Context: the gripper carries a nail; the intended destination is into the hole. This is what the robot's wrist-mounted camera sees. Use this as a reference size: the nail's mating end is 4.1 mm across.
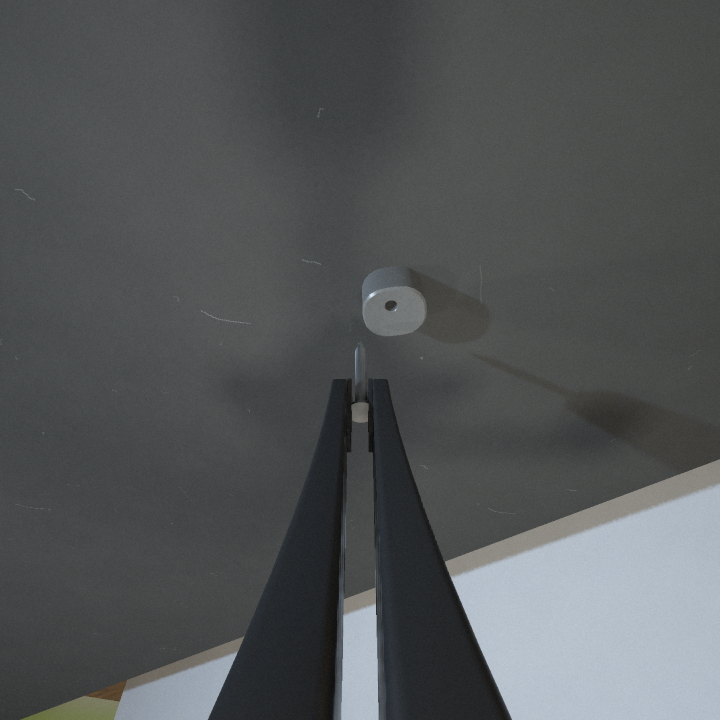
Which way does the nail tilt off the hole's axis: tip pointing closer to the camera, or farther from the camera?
Farther
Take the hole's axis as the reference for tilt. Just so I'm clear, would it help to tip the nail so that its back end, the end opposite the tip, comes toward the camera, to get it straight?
No
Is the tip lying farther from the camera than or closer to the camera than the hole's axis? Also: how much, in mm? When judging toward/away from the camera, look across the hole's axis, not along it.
Farther, 9.1 mm
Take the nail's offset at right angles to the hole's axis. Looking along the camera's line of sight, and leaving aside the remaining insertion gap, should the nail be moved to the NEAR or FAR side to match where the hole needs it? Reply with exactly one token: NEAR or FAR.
NEAR
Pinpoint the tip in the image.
(360, 341)
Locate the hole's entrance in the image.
(391, 306)
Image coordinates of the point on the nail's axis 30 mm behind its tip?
(361, 394)
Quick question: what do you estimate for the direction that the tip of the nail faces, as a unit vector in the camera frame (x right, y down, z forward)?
[-0.01, -0.62, 0.79]
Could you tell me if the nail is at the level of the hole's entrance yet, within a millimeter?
No
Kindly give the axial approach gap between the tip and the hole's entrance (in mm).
9.7 mm
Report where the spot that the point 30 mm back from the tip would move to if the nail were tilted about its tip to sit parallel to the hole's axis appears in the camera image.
(360, 398)
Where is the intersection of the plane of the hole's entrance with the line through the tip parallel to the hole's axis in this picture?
(360, 326)
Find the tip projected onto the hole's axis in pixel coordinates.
(392, 320)
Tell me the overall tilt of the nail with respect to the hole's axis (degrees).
3°
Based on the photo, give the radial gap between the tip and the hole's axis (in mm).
15.7 mm
